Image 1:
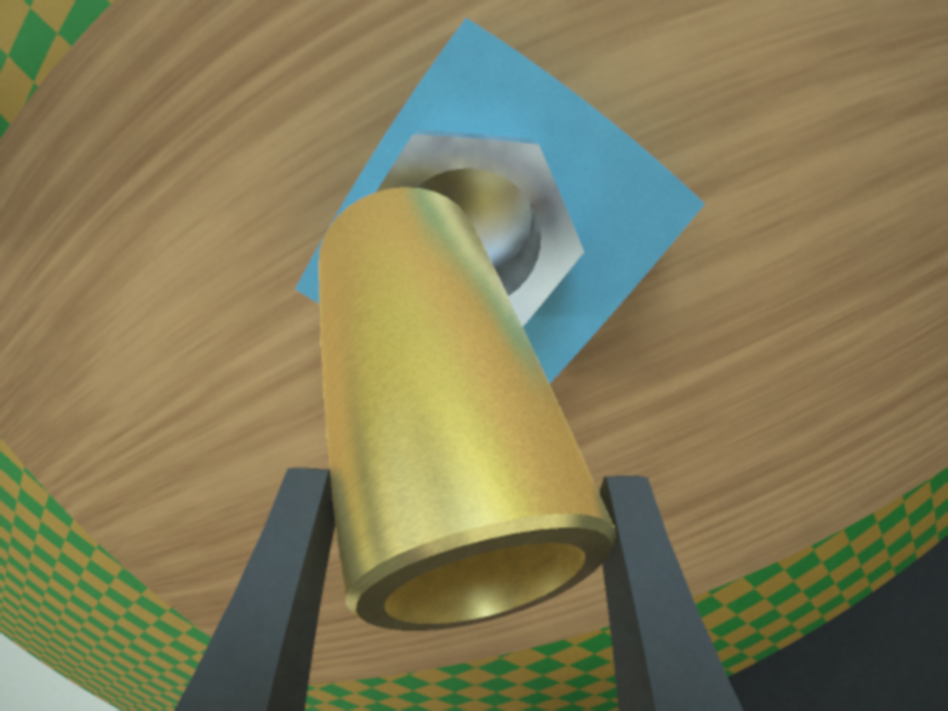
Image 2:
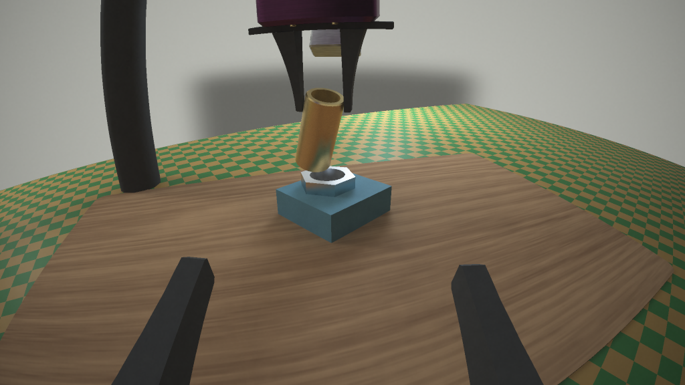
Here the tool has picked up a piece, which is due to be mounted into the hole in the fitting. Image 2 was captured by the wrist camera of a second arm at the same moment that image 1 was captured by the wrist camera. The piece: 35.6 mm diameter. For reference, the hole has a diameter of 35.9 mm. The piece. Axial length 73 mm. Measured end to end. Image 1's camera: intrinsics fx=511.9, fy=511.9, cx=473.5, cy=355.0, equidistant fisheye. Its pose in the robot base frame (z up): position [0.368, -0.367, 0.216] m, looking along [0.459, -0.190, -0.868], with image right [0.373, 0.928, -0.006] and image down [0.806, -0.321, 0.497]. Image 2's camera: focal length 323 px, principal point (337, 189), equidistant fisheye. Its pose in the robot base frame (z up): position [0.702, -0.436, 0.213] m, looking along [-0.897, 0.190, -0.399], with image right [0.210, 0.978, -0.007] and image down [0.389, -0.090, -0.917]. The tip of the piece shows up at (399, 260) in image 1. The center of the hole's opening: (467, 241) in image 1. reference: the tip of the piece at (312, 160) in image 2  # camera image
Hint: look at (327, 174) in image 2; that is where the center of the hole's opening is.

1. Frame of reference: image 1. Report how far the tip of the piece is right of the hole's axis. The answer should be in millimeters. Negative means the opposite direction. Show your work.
Tip at (399, 260), hole at (467, 241)
Gap along the axis ≈ 13.7 mm
Pushed straight in, it lands at (407, 242)
Its miss has a component of 57.8 px left
Scale that way ≈ 4.12 px/mm
Offset = 57.8 / 4.12 = 14.0 mm
Answer: -14.0

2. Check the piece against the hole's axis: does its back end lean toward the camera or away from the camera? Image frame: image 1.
away

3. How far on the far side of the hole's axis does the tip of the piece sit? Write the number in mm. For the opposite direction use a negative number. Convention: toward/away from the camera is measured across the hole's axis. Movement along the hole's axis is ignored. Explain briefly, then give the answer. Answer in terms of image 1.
Image 1: tip at (399, 260), hole at (467, 241)
Image 2: tip at (312, 160), hole at (327, 174)
Let g be the gap along the axis, d the offset away from image 1's camera, and s the offset to the right in image 1
s ≈ -14.0 mm
In image 1 it looks 5.0 mm out along the axis: 0.29 g + 0.94 d + 0.18 s = 5.0
In image 2 it looks 13.9 mm out along the axis: 0.94 g - 0.32 d - 0.16 s = 13.9
Solving: g = 13.7 mm, d = 3.8 mm
Answer: 3.8

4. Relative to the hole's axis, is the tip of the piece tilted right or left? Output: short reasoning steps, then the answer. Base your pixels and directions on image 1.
Tip at (399, 260)
50 mm back along its center line: (447, 447)
If it were straight, that would be at (349, 385)
The difference has a component of 109.7 px right
At about 7.08 px/mm, that's 109.7 / 7.08 = 15.5 mm
Its back end leans asin(15.5 / 50) = 18° that way, so its tip points left
Answer: left
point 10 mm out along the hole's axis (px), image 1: (466, 254)
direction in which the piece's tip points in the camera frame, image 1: [-0.25, -0.69, 0.68]
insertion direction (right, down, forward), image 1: [0.01, -0.50, 0.87]
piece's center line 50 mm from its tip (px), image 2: (321, 118)
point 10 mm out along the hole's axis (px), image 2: (327, 165)
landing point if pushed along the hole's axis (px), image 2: (313, 173)

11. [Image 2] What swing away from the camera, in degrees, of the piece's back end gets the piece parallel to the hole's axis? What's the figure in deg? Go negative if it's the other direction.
19

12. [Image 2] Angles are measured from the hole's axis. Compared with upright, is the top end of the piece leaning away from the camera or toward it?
toward
